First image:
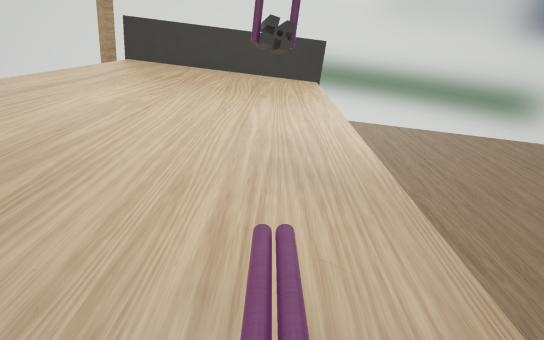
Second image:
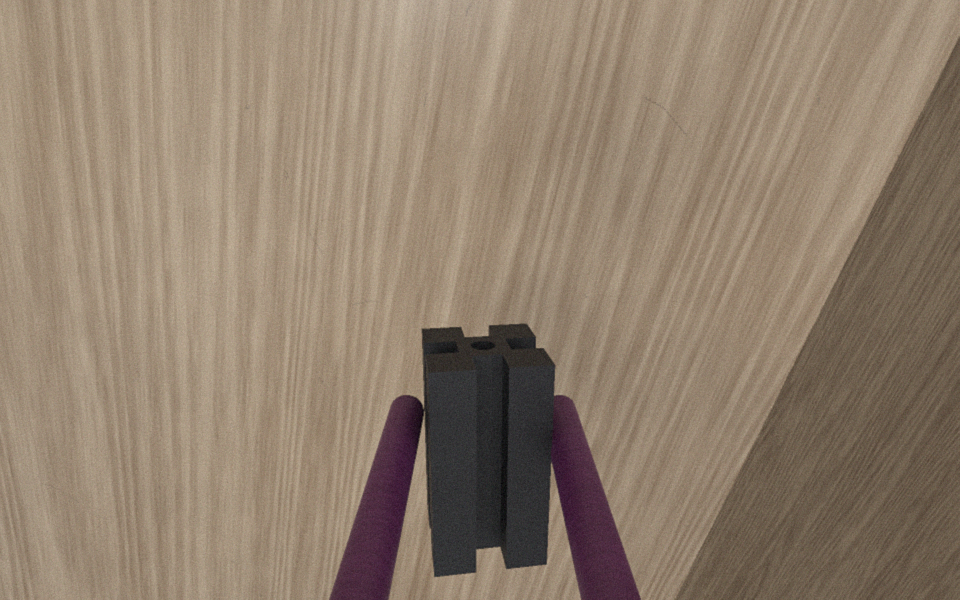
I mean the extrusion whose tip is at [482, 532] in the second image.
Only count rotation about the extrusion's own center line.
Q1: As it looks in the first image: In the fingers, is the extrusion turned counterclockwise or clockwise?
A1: Clockwise

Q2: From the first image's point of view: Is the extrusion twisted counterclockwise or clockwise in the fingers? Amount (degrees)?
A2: Clockwise, 9°

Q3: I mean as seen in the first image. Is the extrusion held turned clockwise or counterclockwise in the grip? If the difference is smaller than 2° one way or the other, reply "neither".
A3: Clockwise

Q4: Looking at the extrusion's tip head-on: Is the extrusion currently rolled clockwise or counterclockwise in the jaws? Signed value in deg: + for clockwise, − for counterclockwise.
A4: 9
